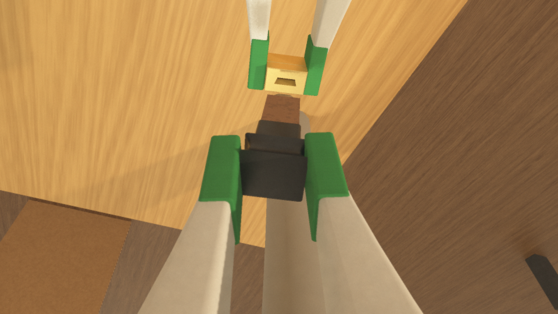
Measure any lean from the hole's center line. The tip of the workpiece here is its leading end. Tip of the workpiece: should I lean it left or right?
Left.
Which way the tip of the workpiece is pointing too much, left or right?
It points too much to the right.
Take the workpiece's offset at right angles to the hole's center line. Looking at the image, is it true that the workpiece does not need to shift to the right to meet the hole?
No
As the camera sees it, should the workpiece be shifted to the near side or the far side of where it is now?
the far side
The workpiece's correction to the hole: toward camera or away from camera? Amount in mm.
Away from camera, 4 mm.
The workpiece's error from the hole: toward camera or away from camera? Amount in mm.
Toward camera, 4 mm.
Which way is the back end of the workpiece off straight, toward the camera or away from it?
Toward the camera, by 7°.
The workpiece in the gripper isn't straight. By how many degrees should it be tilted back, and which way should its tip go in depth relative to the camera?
7°, tip toward the camera
